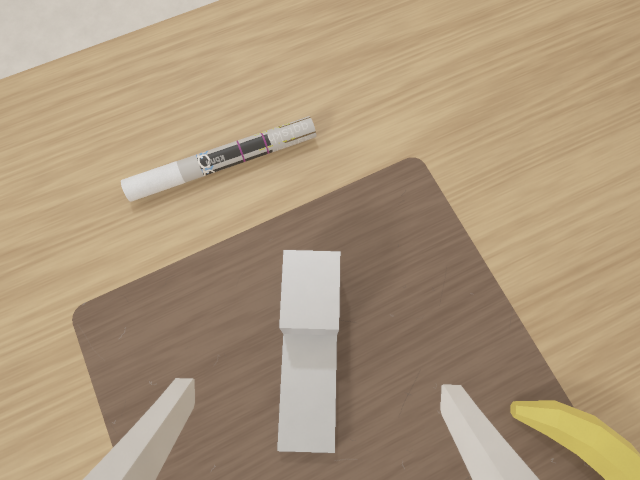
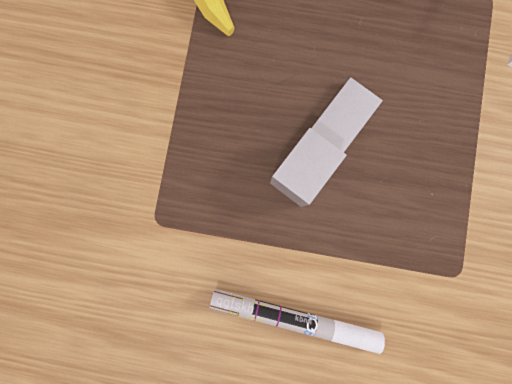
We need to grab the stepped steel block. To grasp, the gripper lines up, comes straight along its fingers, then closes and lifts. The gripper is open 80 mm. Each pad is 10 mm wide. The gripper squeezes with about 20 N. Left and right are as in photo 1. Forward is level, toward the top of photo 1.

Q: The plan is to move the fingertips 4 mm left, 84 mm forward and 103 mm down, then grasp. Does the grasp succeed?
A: No
